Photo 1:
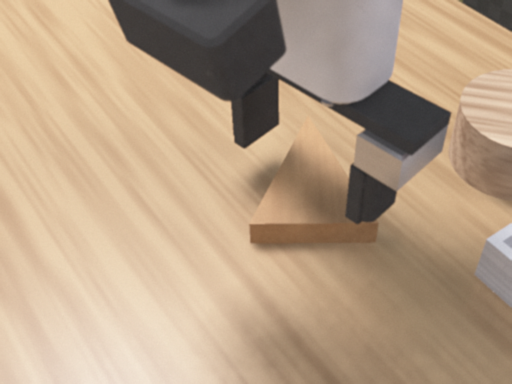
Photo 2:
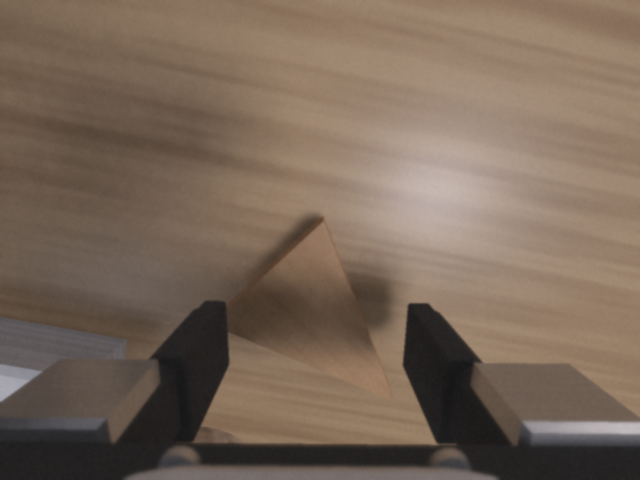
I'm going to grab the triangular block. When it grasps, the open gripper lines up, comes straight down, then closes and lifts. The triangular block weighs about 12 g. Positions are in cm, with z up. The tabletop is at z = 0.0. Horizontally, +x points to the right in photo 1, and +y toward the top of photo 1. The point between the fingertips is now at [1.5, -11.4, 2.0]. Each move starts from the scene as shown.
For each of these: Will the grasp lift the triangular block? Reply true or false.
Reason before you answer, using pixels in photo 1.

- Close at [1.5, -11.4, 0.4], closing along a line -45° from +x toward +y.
Open fingertips: [263, 163] and [358, 227]
Their height above the table: 0.4 cm
Way in: a finger hits the triangular block at [368, 208].
Answer: false

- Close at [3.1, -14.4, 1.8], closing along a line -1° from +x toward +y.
Open fingertips: [284, 228] and [427, 226]
Their height above the table: 1.8 cm
Way in: clear.
Between the pads: nothing. They close 0.5 cm short of it.
Answer: false

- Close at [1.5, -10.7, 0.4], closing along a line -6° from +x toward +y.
Open fingertips: [246, 178] and [370, 186]
Their height above the table: 0.4 cm
Way in: clear.
The fingers overlap it by 0.8 cm from their tips.
Width at the pads: 3.4 cm
Once gripped, the pads press on it about 20° from head-on.
Weight: about 12 g
Center of mass: [311, 193], 0.8 cm horizontally from the middle of where it's gripped
The pads can hold that.
Answer: true

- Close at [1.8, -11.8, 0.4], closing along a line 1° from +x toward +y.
Open fingertips: [250, 204] and [378, 200]
Their height above the table: 0.4 cm
Way in: clear.
The fingers overlap it by 0.9 cm from their tips.
Width at the pads: 4.3 cm
Once gripped, the pads press on it about 20° from head-on.
Weight: about 12 g
Center of mass: [311, 193], 0.3 cm horizontally from the middle of where it's gripped
The pads can hold that.
Answer: true

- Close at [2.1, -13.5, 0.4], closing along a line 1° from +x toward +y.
Open fingertips: [259, 235] and [393, 230]
Their height above the table: 0.4 cm
Way in: a finger hits the triangular block at [258, 224].
Answer: false
